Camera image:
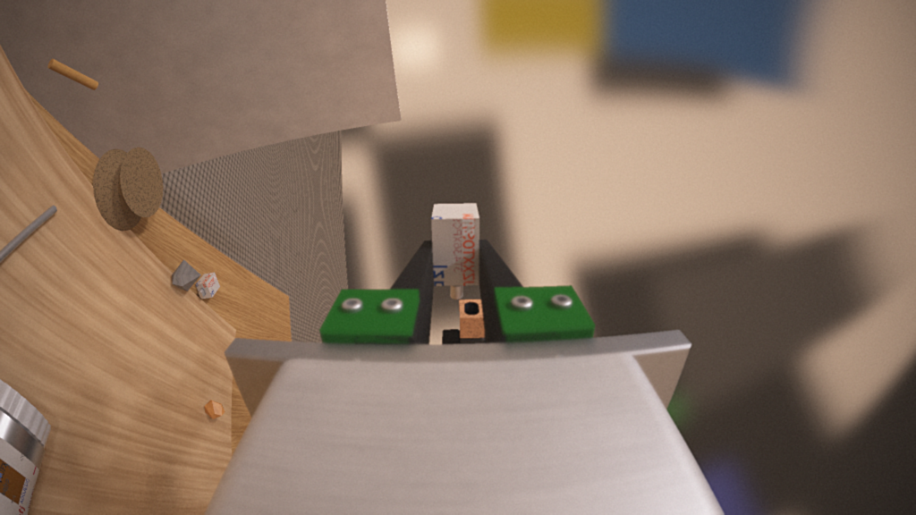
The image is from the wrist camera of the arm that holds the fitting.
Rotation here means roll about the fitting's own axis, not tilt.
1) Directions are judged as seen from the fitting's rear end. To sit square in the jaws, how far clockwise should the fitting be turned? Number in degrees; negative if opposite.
0
